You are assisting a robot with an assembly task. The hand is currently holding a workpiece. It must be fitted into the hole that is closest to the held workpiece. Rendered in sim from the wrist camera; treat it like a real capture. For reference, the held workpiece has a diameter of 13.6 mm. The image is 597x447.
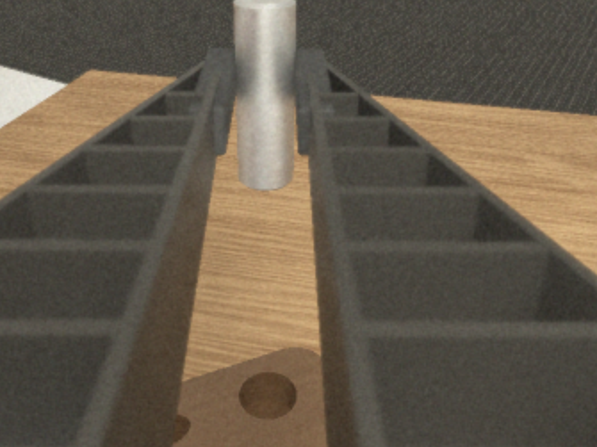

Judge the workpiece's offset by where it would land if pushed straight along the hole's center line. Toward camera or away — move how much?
1.0 mm toward the camera.
